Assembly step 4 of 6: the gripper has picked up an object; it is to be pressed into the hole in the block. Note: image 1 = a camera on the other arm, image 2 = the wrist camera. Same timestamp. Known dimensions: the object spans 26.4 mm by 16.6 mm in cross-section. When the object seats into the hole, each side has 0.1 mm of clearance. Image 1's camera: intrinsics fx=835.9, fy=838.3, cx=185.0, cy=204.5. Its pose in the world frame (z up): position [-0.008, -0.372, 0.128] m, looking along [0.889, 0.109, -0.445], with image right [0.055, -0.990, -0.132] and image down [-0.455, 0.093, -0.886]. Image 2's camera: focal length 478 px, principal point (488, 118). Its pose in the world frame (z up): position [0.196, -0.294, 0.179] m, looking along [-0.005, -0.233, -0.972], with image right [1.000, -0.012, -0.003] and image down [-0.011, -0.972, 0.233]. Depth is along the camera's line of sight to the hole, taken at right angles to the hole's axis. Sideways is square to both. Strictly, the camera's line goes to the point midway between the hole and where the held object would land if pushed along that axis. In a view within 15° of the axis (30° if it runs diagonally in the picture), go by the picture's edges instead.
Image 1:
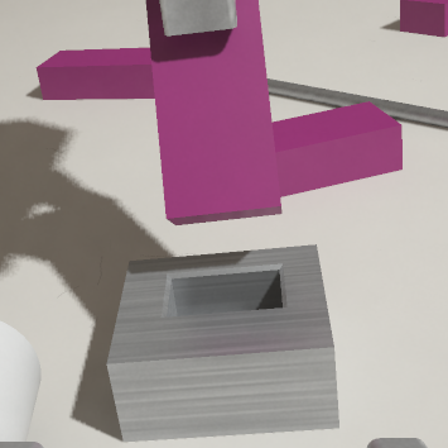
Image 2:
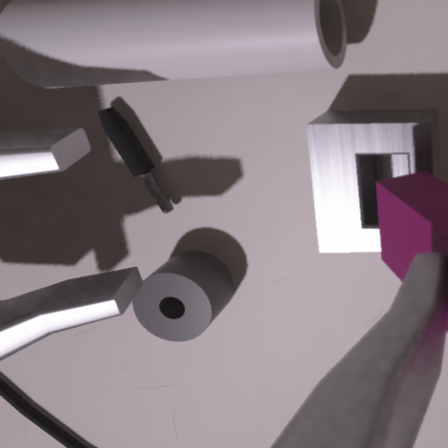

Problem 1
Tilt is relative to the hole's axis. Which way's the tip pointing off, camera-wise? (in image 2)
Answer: Away from the camera.
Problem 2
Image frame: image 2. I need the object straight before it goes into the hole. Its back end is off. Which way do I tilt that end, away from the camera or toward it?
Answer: Away from the camera.
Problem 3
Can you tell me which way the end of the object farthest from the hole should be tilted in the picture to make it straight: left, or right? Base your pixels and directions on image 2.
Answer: Left
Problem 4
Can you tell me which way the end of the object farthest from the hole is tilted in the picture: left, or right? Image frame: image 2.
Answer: Right
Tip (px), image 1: (226, 216)
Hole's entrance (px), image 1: (224, 289)
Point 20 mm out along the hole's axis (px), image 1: (214, 214)
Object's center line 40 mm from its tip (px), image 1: (209, 53)
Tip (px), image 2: (403, 214)
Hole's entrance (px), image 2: (385, 191)
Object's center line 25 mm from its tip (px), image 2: (440, 244)
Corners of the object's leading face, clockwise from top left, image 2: (375, 181), (424, 170), (428, 245), (381, 259)
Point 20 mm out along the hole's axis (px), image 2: (371, 216)
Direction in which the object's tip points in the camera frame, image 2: [-0.56, -0.17, 0.81]
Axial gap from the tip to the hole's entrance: 14.7 mm
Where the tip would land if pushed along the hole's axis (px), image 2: (410, 196)
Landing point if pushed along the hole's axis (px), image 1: (232, 269)
